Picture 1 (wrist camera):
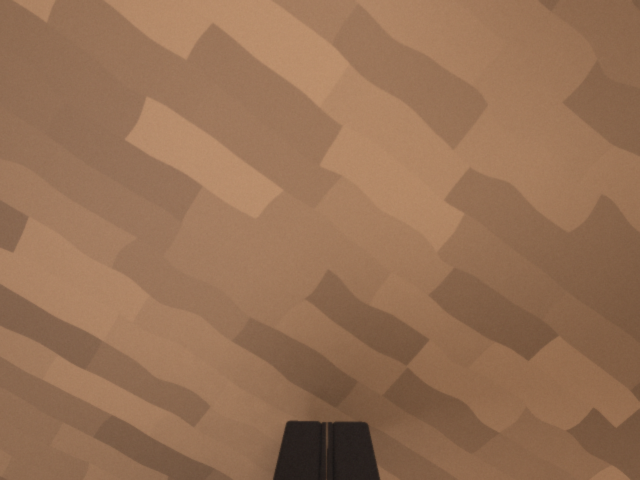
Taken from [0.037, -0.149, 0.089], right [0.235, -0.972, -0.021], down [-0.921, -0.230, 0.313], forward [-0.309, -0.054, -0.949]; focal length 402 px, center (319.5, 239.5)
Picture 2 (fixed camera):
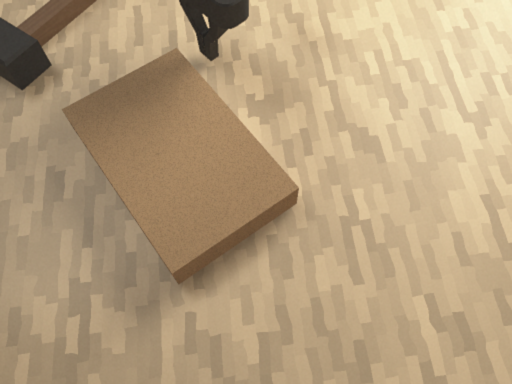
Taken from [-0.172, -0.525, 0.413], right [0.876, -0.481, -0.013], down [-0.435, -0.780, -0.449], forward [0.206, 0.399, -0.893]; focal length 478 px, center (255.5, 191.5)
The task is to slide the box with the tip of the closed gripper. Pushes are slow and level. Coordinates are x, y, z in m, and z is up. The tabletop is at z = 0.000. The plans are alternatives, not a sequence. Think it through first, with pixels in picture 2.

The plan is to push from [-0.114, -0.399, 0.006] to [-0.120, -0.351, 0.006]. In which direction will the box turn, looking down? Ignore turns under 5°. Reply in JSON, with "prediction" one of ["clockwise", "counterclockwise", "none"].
Center of mass: [177, 155]
Path: [250, 258] to [220, 218]
Looking along the push, its line passes 0.002 m left of the center of mass.
That leaves almost no lever to turn it.
Answer: {"prediction": "none"}

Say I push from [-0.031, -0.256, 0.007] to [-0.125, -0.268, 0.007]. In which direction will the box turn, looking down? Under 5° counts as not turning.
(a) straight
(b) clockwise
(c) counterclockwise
Center of mass: [177, 155]
Path: [255, 106] to [178, 152]
Looking along the push, its line passes 0.008 m right of the center of mass.
Pushing on the right turns it counterclockwise.
Answer: c

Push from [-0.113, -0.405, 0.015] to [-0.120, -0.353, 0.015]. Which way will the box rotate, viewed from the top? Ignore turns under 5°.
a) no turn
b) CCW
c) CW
Center of mass: [177, 155]
Path: [254, 259] to [221, 215]
Looking along the push, its line passes 0.002 m left of the center of mass.
That leaves almost no lever to turn it.
Answer: a
